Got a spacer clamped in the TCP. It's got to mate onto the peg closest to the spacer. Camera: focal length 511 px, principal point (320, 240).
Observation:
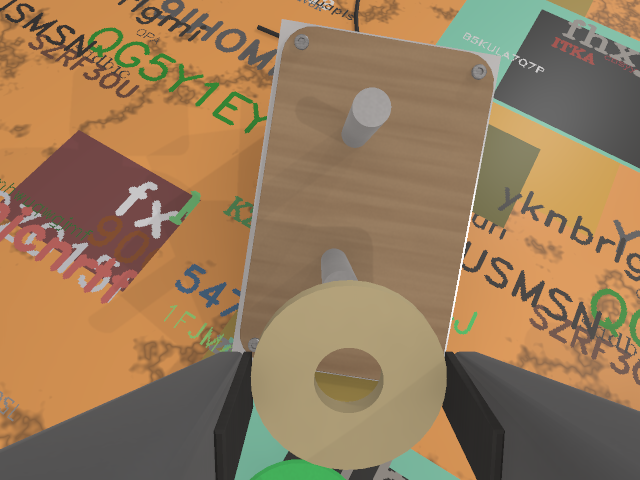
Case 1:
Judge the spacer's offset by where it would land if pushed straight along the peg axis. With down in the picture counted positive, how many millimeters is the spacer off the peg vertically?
13.5 mm
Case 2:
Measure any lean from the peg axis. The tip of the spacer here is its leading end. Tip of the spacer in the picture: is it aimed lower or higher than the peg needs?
higher
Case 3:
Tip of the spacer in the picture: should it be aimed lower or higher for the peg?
lower
